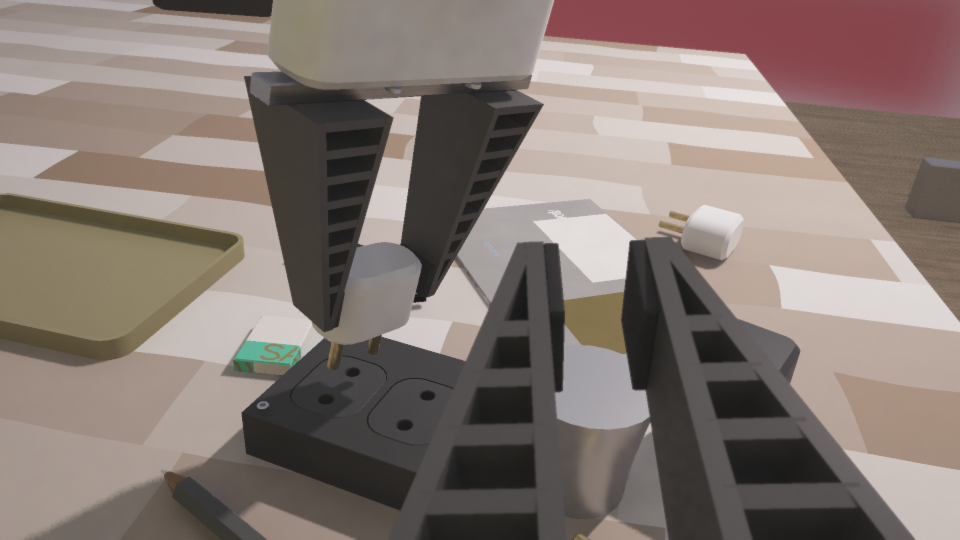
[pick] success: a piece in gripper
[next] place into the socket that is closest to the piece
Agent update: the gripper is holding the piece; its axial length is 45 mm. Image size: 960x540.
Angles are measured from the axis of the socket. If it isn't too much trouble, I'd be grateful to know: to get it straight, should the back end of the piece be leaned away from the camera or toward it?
Away

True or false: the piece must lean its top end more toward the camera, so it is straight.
False

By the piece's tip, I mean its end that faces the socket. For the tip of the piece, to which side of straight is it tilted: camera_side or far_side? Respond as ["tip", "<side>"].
["tip", "far_side"]

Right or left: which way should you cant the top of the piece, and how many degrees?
Left, 10.4 degrees

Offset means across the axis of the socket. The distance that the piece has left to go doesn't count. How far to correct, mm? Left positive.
5.3 mm

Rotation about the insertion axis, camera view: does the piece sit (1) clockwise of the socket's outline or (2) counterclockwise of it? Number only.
1
